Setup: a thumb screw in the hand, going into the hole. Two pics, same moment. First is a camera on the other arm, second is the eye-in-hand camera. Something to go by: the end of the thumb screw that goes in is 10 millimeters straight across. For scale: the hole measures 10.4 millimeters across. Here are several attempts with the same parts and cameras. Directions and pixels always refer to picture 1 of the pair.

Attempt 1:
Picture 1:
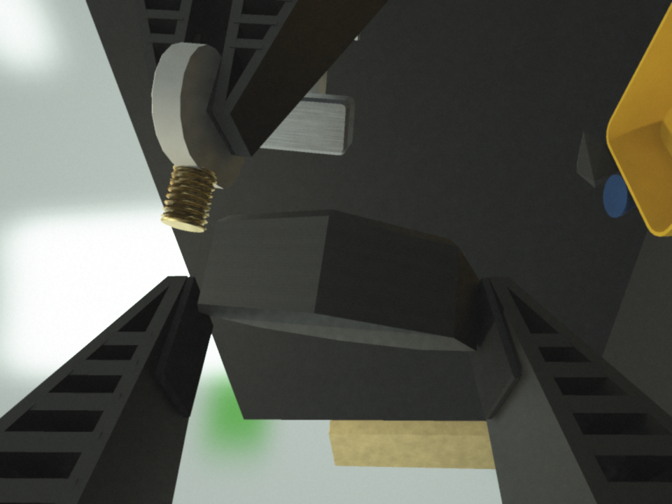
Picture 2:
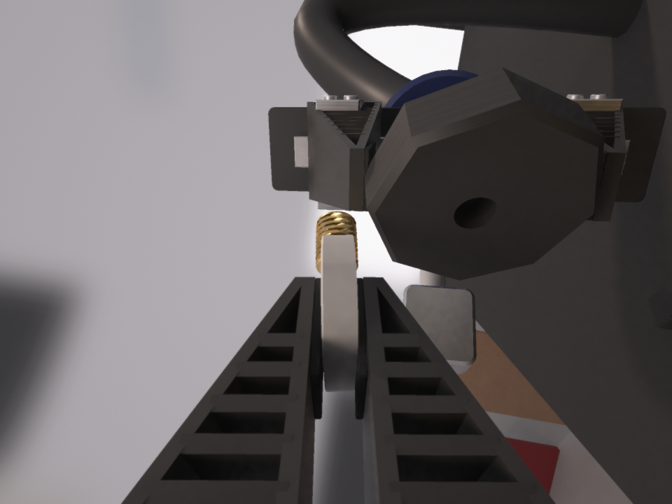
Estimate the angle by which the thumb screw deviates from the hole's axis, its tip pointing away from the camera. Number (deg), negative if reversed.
4
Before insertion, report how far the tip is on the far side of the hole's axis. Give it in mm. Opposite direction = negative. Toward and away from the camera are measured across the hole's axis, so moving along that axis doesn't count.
9.4
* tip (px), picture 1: (182, 226)

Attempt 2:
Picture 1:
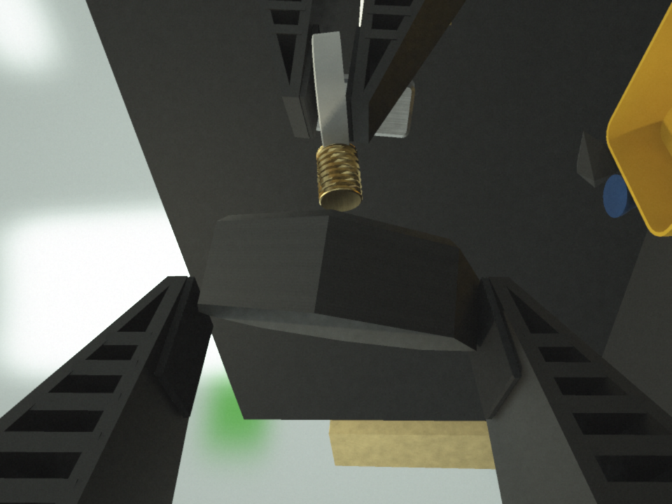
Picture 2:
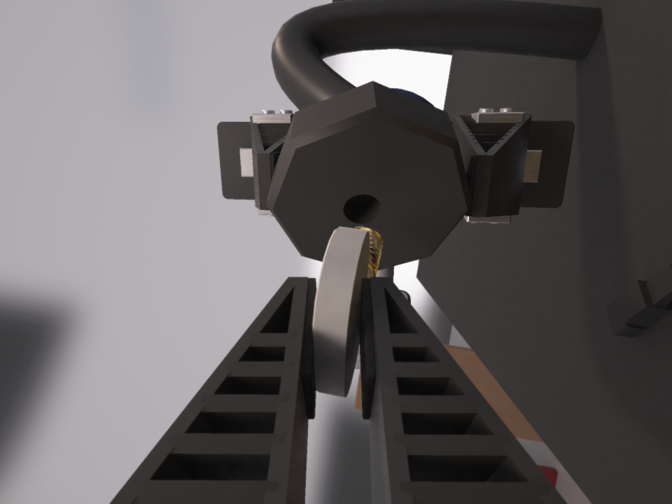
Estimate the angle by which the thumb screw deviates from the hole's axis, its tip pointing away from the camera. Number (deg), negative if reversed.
-8
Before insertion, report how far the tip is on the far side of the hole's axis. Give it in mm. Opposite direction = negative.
0.0
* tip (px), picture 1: (340, 201)
